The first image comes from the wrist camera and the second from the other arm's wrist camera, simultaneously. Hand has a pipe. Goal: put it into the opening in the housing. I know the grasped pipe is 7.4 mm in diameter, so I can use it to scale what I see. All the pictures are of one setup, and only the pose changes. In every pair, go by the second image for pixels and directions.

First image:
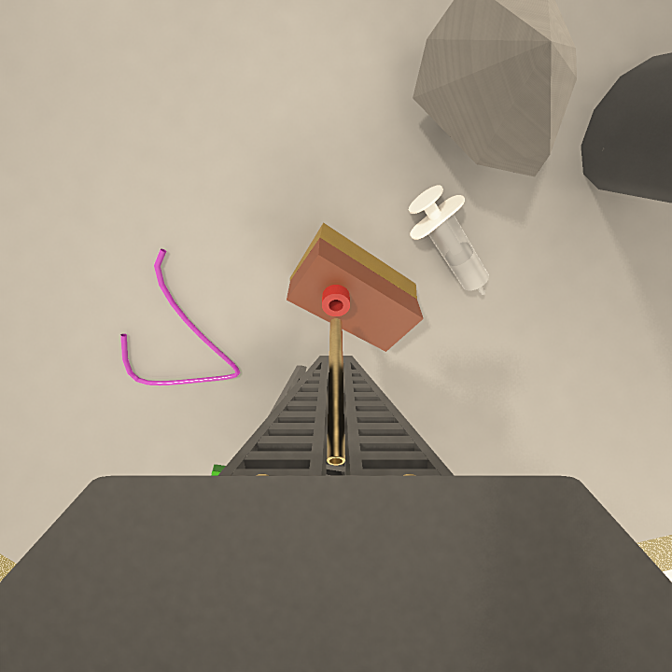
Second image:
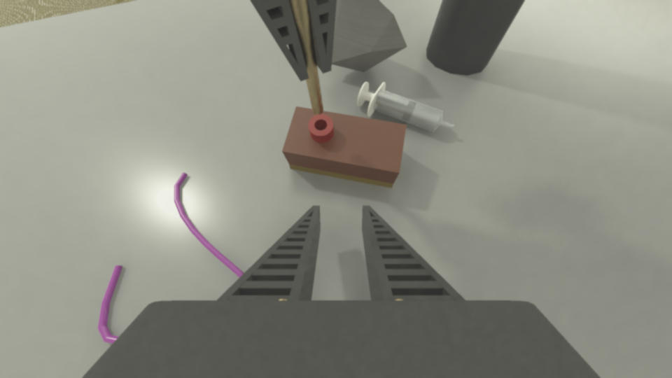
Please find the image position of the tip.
(318, 110)
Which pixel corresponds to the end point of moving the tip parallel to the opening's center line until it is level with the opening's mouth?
(320, 124)

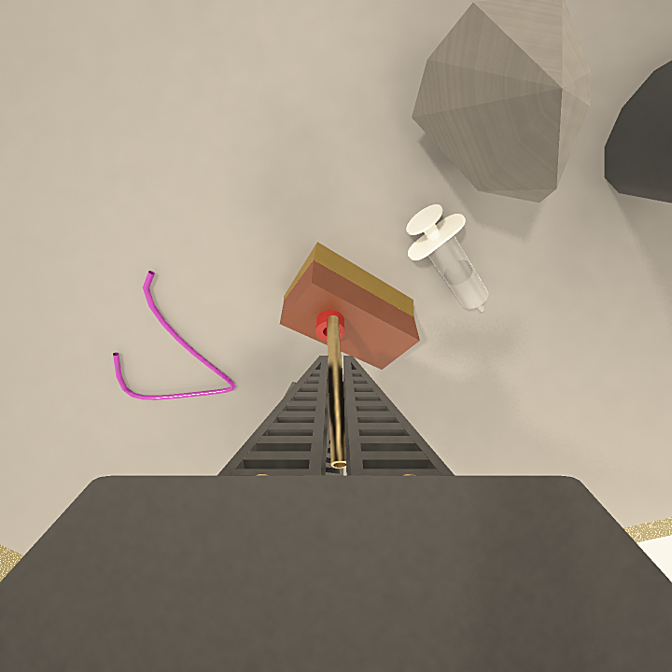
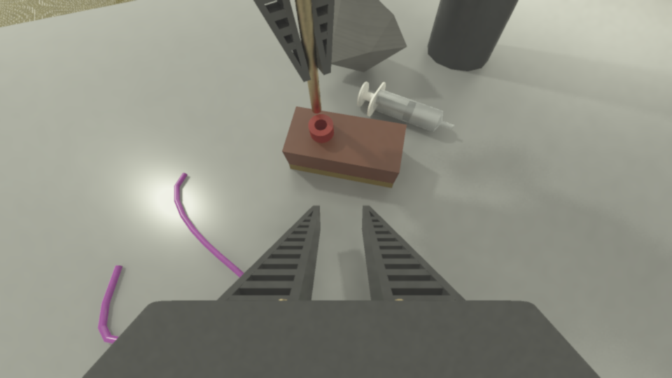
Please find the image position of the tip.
(316, 109)
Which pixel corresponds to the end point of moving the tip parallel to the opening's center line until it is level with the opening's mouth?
(317, 111)

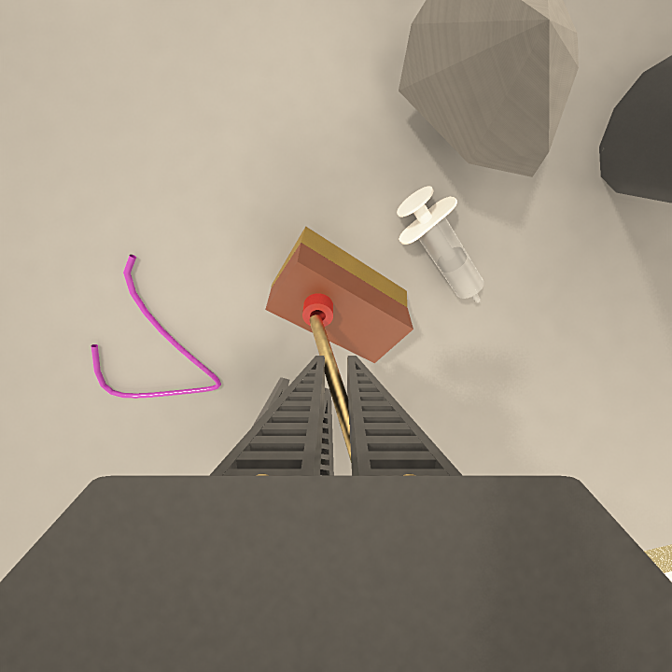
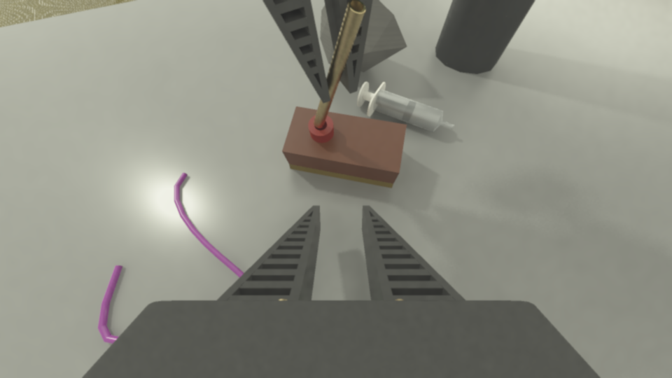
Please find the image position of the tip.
(318, 123)
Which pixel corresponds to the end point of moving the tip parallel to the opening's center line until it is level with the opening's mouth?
(319, 125)

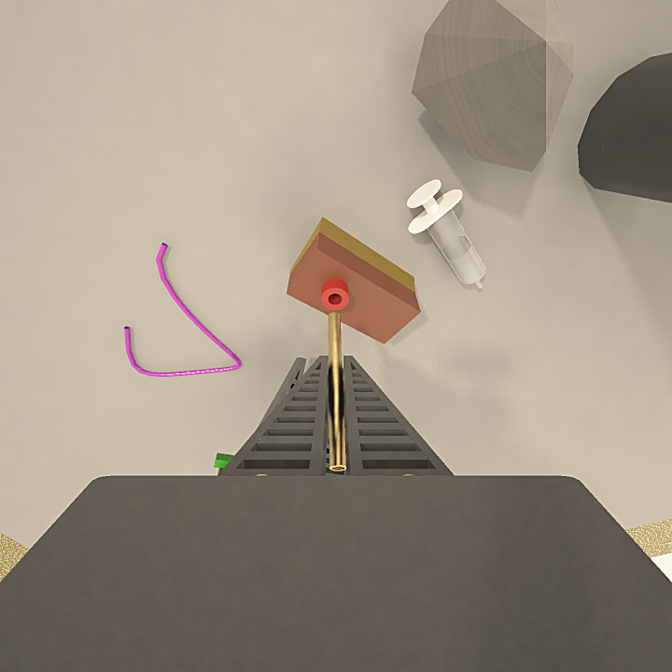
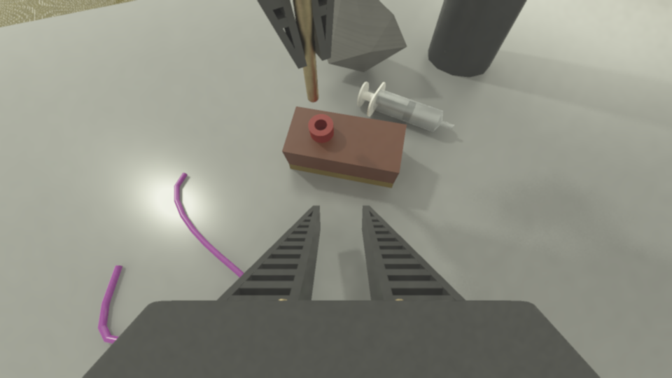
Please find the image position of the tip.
(313, 97)
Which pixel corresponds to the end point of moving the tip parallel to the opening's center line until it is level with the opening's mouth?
(317, 119)

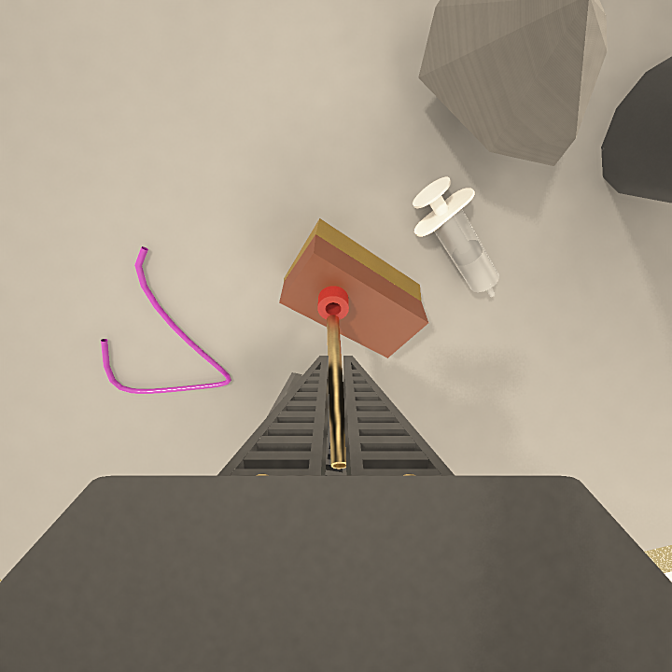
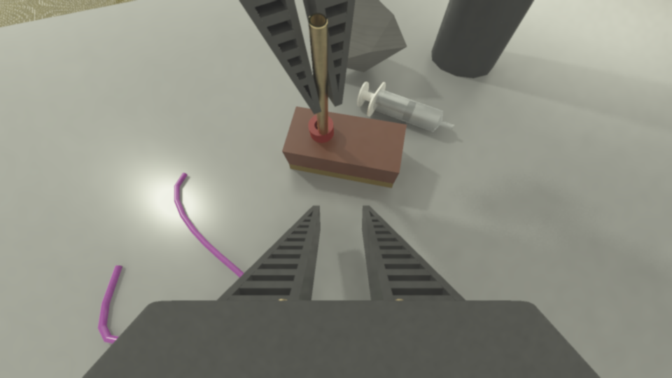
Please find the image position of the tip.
(323, 130)
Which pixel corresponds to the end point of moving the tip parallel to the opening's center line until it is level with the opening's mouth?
(323, 131)
